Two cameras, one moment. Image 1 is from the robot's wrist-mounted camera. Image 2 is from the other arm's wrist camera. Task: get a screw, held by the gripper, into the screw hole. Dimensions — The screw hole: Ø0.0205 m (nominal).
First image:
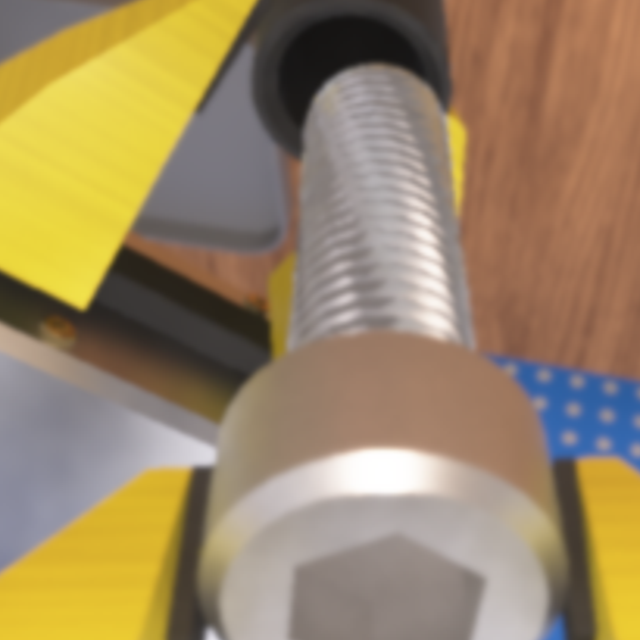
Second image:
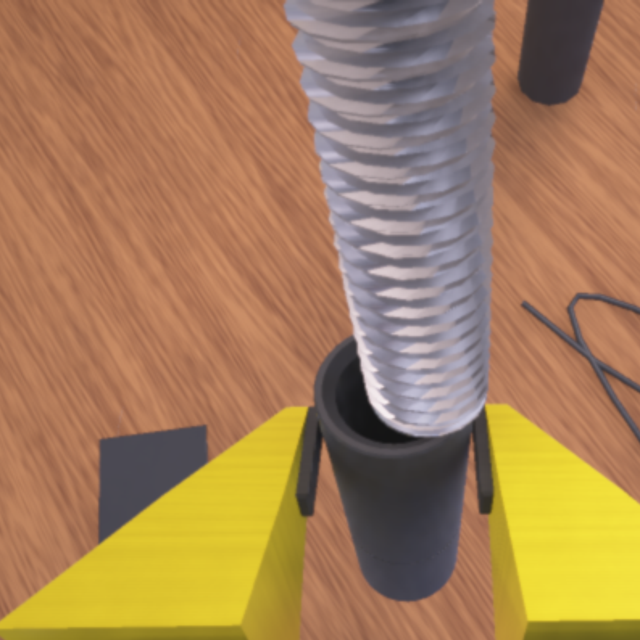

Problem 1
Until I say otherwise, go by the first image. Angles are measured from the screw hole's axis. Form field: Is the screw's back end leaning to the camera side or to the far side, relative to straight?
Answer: The back end leans 6° to the camera side.

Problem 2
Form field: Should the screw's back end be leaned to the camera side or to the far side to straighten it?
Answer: The back end should be leaned 6° to the far side.

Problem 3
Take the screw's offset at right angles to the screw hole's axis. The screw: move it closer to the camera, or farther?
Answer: Closer

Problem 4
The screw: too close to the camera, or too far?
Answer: Too far

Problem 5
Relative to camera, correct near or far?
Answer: Near

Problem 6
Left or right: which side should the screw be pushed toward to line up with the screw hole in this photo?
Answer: left

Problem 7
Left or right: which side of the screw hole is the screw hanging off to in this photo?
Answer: right
